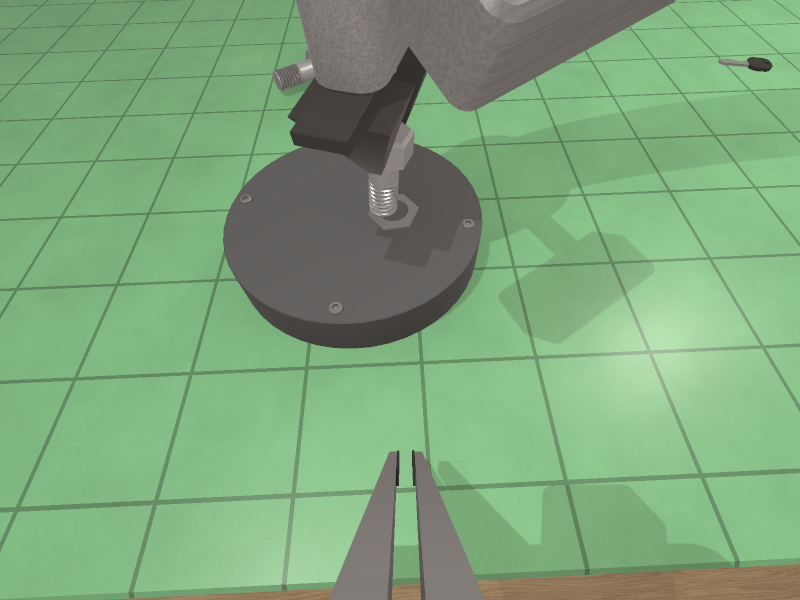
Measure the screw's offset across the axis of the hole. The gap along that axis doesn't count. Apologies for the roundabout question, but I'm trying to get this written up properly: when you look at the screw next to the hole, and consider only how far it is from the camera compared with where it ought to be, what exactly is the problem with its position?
It's too far from the camera
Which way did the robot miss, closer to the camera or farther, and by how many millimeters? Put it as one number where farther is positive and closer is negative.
+2 mm
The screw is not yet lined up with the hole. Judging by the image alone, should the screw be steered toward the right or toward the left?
Toward the right
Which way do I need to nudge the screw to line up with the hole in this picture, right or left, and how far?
Right, 6 mm
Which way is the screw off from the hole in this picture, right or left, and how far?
Left, 6 mm
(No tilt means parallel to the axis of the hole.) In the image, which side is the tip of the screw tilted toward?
Left
